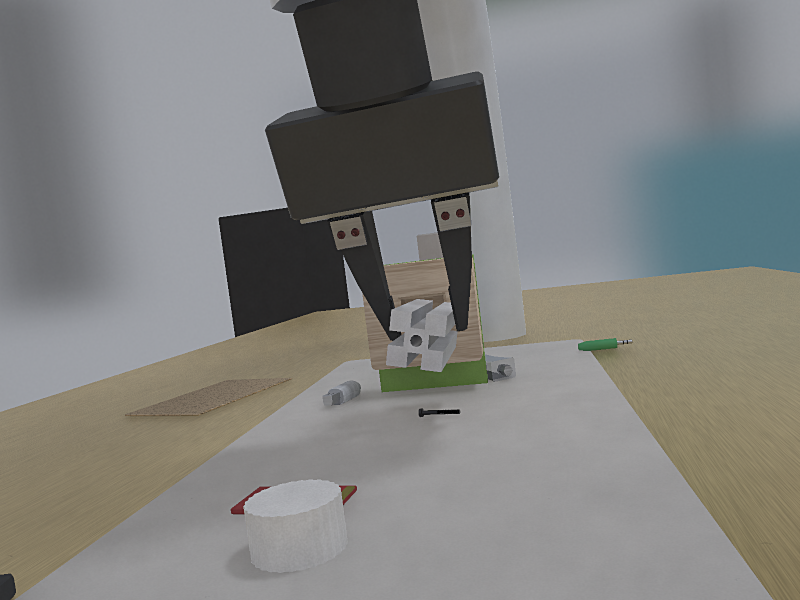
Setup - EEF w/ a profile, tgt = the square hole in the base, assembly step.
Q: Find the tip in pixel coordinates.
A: (436, 323)
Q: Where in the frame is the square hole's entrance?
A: (424, 319)
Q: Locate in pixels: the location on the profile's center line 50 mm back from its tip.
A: (427, 330)
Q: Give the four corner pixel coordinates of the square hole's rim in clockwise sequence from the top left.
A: (400, 300), (443, 295), (448, 338), (405, 342)
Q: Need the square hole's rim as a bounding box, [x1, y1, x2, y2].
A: [400, 295, 448, 342]
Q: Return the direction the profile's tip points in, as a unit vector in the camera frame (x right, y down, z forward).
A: [0.15, -0.06, 0.99]
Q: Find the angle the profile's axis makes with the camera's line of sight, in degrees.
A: 8 deg
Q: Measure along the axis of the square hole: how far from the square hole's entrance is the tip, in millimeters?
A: Hard to tell from nearly end-on: roughly 9 to 58 mm. A side view would settle it.
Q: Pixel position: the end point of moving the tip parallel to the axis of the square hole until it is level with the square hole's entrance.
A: (440, 318)
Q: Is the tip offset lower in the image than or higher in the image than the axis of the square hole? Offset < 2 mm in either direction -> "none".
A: none
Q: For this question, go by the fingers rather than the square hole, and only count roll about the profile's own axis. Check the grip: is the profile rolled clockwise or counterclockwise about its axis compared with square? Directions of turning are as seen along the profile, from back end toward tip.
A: clockwise
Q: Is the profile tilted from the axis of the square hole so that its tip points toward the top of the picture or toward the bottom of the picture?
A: down
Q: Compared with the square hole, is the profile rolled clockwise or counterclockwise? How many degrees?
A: clockwise, 13 deg
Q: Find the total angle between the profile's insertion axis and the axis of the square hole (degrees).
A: 2 deg
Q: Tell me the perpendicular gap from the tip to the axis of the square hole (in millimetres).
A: 11.8 mm
